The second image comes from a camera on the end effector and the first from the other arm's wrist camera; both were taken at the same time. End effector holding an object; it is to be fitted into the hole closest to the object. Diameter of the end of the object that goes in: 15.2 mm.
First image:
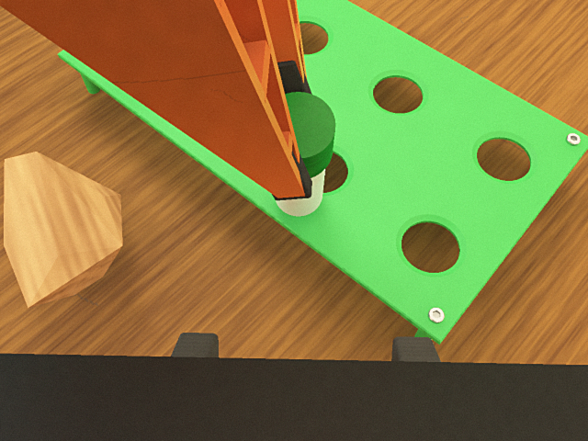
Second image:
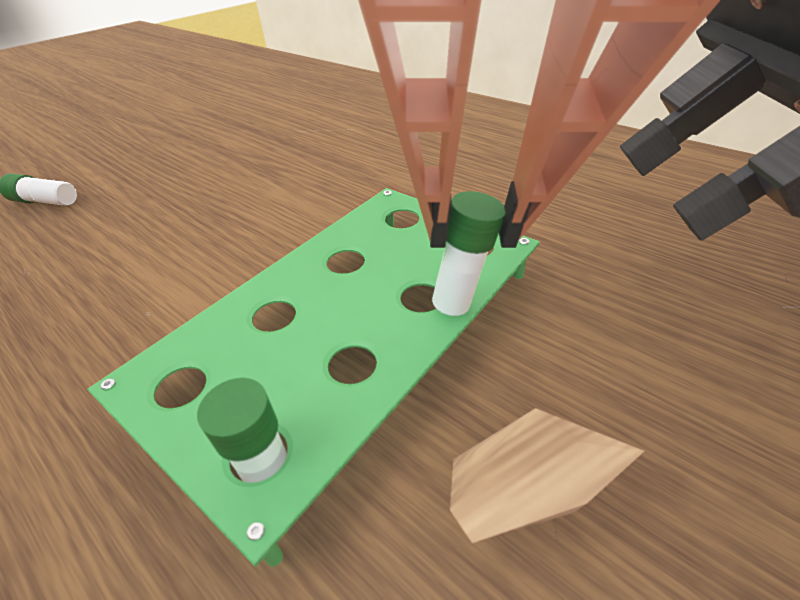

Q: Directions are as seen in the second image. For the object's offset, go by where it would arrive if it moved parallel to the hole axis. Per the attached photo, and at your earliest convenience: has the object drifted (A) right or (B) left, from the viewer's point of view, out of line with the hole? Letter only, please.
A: A
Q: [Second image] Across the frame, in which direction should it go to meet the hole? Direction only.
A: left
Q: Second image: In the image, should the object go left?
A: Yes
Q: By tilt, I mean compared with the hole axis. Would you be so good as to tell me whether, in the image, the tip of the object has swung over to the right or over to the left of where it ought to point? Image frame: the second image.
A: It has swung 10° over to the left.
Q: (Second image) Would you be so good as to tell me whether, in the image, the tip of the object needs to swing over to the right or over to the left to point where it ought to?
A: It needs to swing 10° over to the right.
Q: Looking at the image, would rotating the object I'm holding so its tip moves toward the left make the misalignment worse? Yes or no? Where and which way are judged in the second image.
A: Yes
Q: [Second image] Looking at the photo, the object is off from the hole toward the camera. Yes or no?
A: Yes
